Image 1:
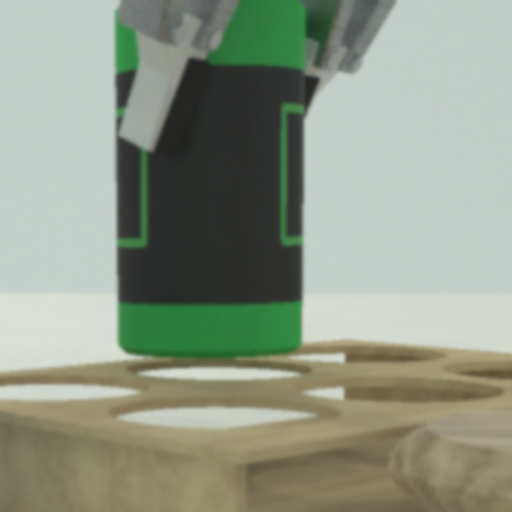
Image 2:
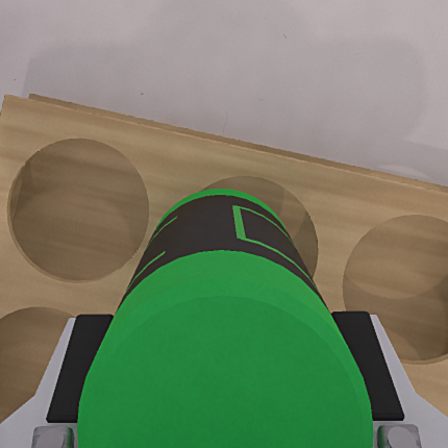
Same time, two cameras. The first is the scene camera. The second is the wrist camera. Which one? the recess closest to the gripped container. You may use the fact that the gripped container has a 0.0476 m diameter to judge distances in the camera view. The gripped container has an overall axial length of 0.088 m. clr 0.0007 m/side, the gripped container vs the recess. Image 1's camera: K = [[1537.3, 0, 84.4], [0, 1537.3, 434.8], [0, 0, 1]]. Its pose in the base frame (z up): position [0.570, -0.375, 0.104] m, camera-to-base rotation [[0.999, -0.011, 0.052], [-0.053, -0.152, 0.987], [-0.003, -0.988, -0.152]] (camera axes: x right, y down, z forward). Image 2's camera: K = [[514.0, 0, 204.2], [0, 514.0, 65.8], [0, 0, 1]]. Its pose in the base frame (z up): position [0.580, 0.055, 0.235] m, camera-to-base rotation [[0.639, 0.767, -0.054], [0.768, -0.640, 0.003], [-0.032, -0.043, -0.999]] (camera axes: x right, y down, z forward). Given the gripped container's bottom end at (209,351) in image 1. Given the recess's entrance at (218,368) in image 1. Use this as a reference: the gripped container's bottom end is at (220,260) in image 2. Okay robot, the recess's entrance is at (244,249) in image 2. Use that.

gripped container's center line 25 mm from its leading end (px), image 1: (209,254)
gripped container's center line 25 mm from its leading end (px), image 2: (221,289)
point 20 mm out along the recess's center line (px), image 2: (248,270)
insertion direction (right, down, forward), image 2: [0.03, 0.04, 1.00]
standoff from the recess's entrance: 5 mm
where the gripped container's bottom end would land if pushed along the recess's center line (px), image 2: (220,255)
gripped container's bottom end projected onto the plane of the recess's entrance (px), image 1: (209,372)
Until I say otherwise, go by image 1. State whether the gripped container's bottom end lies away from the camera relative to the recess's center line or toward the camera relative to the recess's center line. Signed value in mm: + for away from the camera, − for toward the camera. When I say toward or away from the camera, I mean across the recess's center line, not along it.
-8
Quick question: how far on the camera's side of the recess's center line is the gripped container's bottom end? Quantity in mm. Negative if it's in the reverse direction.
+8
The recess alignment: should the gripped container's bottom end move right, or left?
right
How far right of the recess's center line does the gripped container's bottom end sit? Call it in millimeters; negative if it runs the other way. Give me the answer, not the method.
-2
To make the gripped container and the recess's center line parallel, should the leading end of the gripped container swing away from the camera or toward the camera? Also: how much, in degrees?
1 degree away
